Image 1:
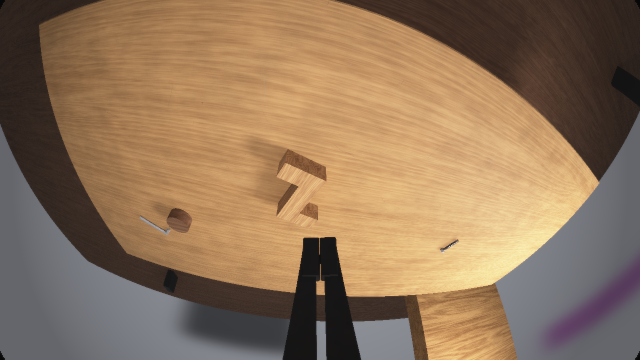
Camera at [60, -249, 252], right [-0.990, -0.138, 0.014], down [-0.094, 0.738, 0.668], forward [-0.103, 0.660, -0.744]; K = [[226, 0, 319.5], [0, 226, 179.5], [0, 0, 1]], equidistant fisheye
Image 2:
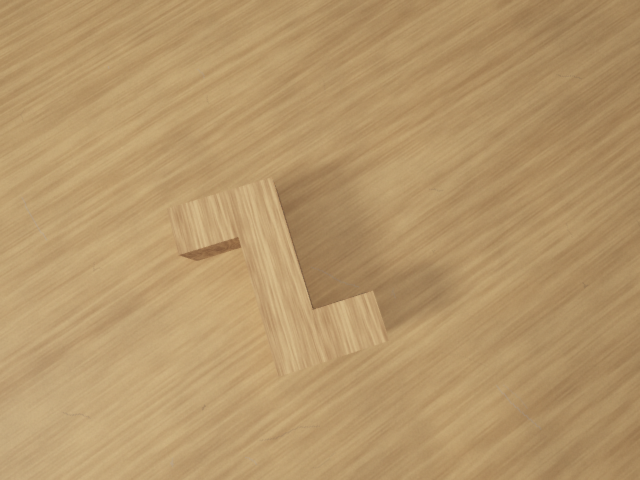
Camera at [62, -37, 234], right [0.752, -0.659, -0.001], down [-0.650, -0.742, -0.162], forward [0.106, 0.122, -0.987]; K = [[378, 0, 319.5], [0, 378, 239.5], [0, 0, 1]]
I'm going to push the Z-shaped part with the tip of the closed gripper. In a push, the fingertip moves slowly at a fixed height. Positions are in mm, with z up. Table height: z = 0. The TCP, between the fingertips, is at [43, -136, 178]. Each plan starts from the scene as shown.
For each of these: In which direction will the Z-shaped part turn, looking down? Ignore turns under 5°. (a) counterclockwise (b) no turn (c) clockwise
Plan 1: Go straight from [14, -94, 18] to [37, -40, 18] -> b
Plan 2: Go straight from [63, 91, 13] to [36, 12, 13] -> a
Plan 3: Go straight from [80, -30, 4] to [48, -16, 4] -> c
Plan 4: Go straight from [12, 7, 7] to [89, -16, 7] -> c
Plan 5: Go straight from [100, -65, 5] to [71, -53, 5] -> c
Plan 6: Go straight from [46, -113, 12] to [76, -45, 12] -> a
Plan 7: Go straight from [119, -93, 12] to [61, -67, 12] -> c
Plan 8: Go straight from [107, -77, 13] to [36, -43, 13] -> c
